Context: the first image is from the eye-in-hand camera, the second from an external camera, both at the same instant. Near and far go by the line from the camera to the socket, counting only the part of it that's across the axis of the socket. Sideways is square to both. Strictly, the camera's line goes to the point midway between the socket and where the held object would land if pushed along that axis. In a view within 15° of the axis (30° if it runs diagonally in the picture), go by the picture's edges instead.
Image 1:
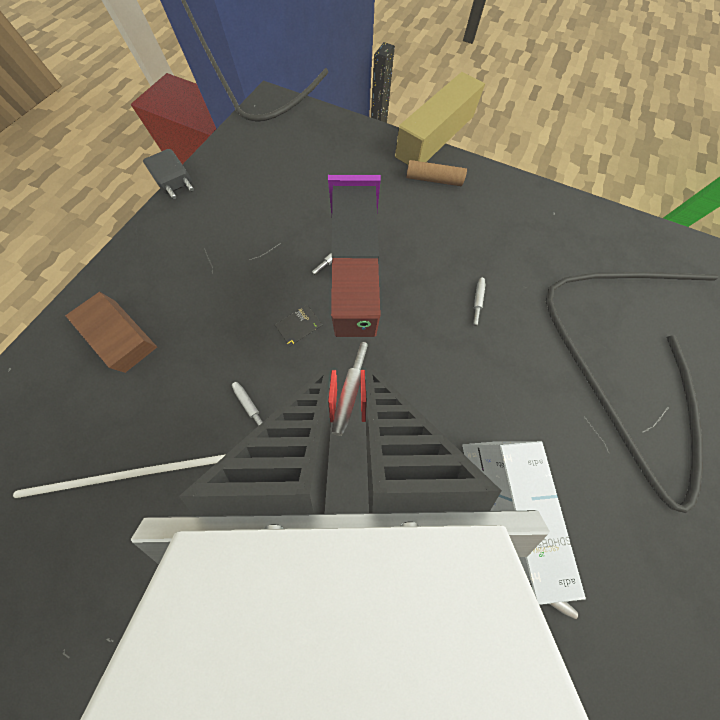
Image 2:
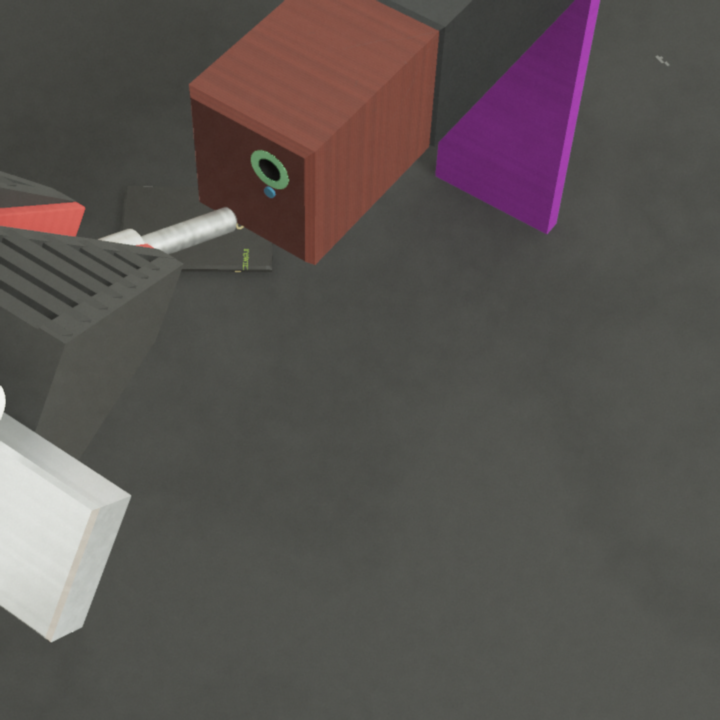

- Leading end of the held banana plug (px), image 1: x=364, y=343
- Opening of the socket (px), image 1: x=363, y=324
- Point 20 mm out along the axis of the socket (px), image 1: x=364, y=359
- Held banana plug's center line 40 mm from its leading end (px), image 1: x=343, y=413
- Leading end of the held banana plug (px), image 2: x=231, y=218
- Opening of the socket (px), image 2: x=269, y=169
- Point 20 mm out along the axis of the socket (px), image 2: x=190, y=246
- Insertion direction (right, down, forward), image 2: [0.58, -0.65, 0.50]
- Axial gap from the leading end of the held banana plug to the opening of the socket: 10.1 mm
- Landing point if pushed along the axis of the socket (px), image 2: x=270, y=180
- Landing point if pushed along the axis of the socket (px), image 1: x=363, y=326
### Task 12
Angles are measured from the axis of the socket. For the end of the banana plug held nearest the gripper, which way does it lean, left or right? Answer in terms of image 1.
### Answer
left
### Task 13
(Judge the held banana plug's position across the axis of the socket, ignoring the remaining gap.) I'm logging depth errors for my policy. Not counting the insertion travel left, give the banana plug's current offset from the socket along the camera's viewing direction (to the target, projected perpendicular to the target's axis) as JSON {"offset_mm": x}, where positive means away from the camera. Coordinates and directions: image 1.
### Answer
{"offset_mm": 2.5}
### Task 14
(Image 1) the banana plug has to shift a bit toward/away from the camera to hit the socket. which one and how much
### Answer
toward, 2.5 mm
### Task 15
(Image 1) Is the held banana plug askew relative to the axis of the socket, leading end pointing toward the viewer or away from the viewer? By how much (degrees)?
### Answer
Away, 15°
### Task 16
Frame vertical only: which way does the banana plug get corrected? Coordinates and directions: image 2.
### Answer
Toward the top
